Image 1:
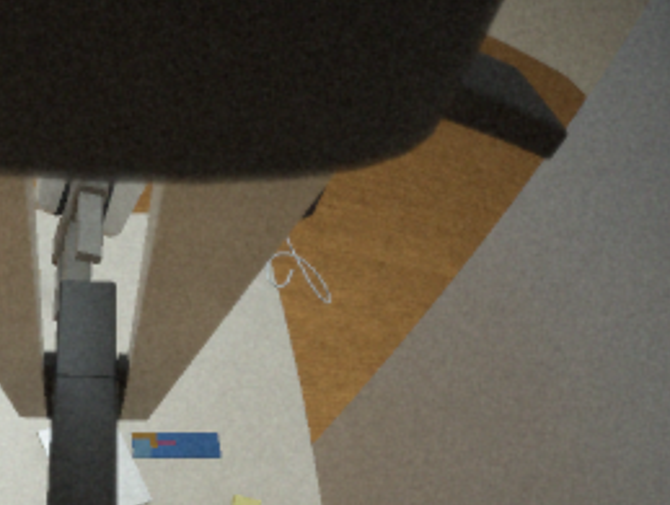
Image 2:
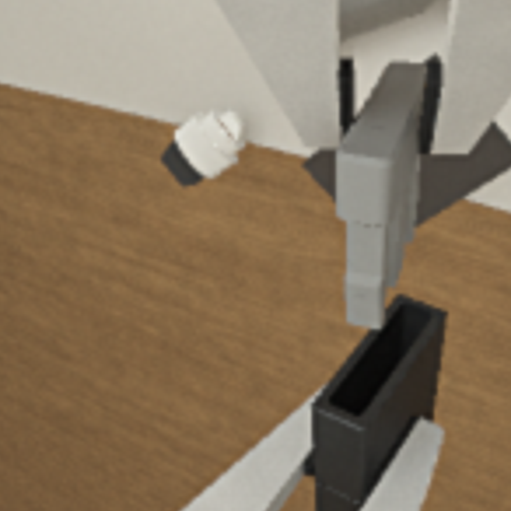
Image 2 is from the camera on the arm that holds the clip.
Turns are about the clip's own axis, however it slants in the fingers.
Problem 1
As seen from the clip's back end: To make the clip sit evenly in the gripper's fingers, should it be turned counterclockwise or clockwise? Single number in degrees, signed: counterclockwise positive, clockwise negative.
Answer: 13
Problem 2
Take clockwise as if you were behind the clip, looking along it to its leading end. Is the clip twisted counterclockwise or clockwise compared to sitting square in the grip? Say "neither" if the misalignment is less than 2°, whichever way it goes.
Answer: clockwise
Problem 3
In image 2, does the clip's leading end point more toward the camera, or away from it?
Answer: away
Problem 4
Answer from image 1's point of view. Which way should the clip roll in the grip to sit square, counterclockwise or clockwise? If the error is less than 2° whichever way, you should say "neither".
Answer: clockwise
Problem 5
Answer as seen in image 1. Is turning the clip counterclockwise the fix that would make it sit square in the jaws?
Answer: no
